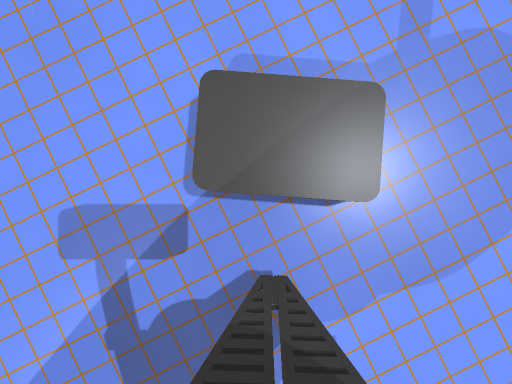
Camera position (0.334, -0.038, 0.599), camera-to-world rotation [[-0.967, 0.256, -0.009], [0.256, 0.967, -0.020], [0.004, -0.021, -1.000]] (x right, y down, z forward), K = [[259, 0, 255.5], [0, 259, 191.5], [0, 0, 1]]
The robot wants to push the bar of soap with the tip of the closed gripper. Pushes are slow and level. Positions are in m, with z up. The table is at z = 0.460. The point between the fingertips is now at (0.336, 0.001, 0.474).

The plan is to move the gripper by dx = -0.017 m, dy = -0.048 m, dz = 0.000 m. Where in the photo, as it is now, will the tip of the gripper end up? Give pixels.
(282, 173)

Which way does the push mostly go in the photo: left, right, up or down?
up

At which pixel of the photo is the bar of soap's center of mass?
(286, 141)

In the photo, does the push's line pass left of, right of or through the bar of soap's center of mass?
Through it

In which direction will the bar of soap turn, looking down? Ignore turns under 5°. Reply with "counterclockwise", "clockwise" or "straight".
straight
